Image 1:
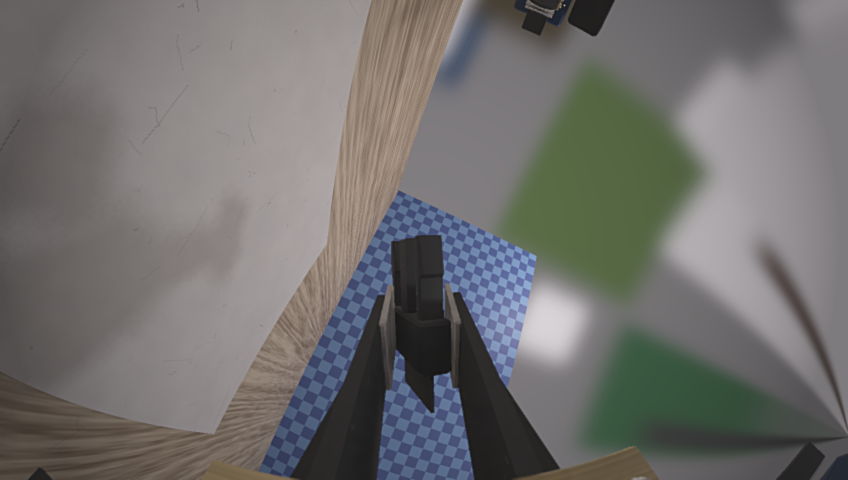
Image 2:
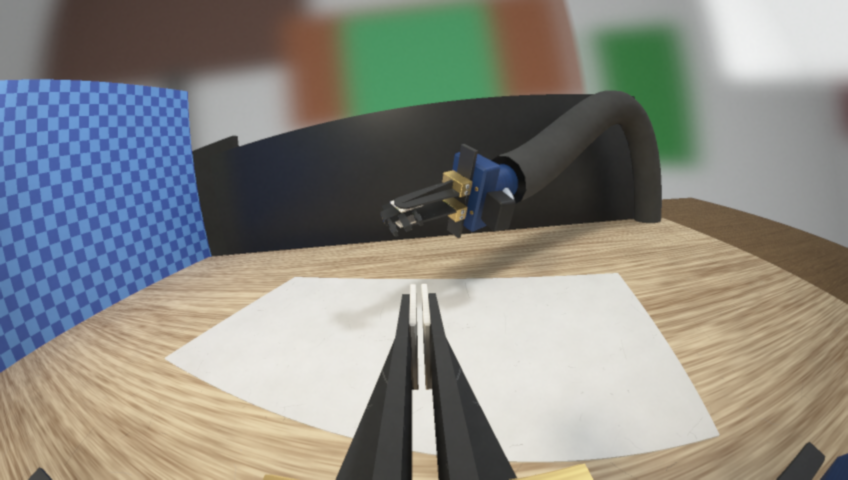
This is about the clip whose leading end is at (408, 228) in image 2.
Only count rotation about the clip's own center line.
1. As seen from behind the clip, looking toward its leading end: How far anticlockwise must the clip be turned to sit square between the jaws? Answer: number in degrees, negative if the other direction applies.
19
